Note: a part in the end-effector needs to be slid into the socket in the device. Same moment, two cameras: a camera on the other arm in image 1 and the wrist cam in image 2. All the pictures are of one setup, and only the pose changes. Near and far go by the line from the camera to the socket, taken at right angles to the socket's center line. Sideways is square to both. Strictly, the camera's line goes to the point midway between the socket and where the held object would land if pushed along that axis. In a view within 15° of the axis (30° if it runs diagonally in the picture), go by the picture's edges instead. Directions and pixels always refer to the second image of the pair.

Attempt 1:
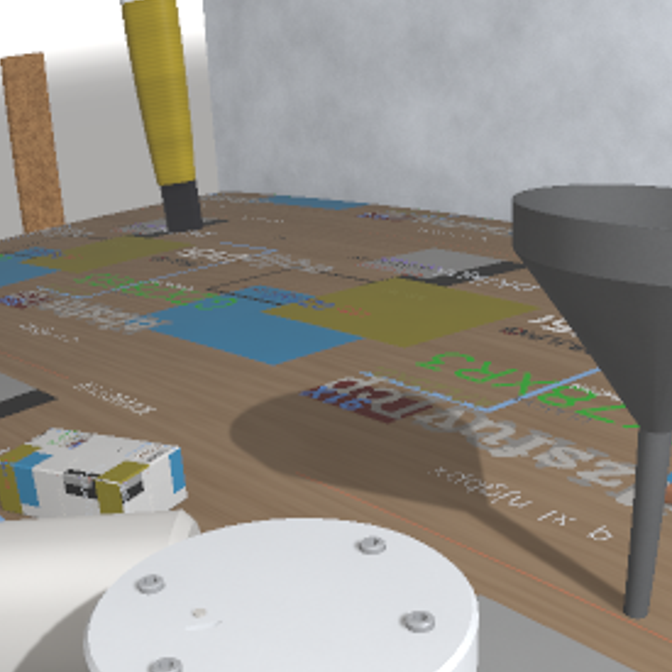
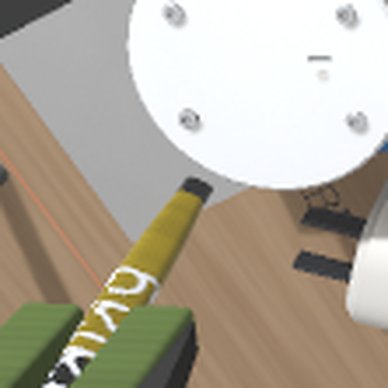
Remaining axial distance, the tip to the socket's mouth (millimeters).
55 mm

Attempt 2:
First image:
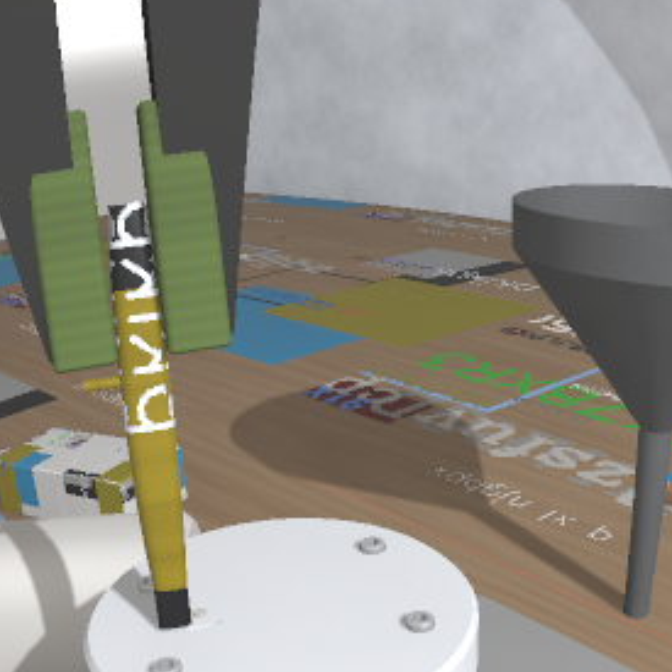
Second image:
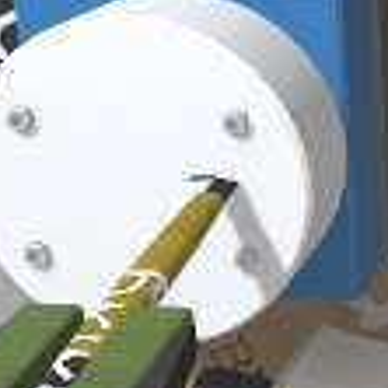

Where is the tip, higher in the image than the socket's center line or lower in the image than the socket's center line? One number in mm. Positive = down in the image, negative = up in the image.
0

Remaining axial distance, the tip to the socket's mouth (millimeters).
1 mm

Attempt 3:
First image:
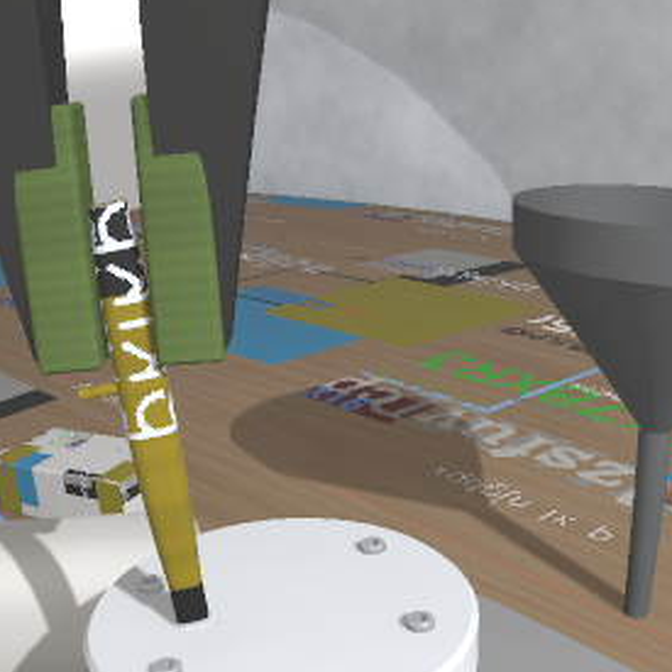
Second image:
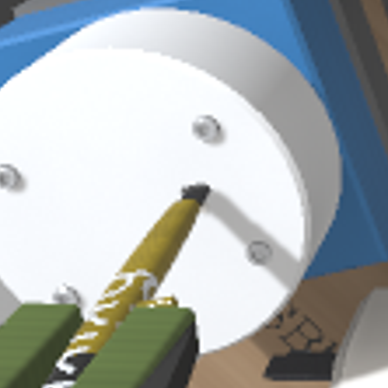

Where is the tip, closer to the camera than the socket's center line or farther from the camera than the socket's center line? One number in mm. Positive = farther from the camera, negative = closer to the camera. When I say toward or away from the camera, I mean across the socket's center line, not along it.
-1

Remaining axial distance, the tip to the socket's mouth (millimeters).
1 mm

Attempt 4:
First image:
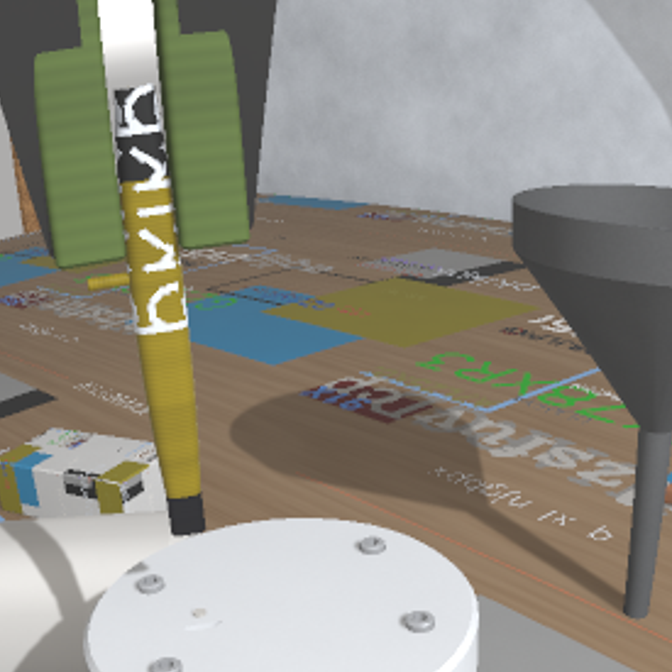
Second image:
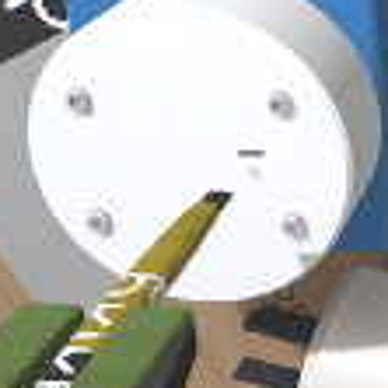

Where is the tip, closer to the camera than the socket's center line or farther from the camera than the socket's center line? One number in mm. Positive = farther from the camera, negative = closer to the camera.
0

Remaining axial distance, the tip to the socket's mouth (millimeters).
15 mm

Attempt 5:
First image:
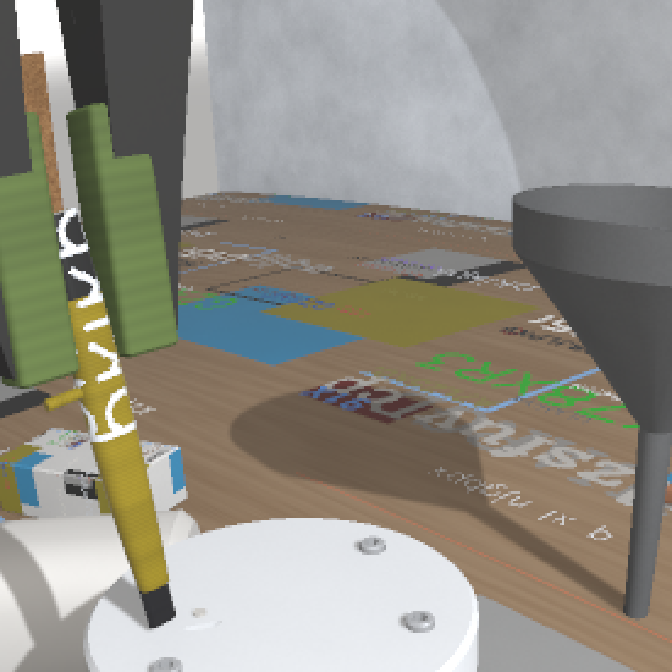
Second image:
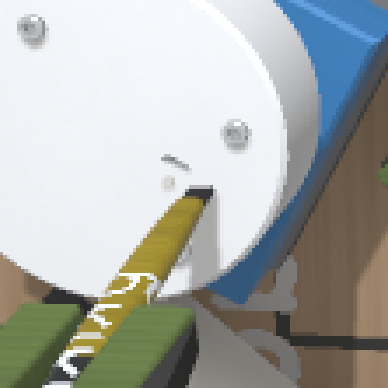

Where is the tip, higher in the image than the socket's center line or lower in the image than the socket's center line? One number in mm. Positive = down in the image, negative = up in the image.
4

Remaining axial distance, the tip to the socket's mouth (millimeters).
1 mm

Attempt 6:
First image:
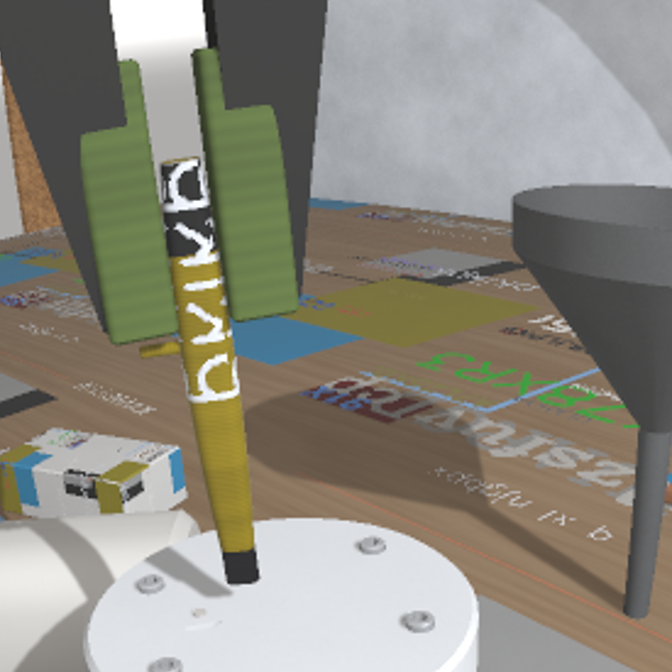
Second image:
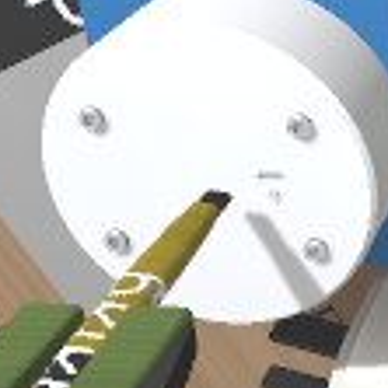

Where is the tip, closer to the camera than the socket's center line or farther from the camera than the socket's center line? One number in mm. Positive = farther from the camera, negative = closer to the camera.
4

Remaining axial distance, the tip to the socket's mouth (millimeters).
6 mm
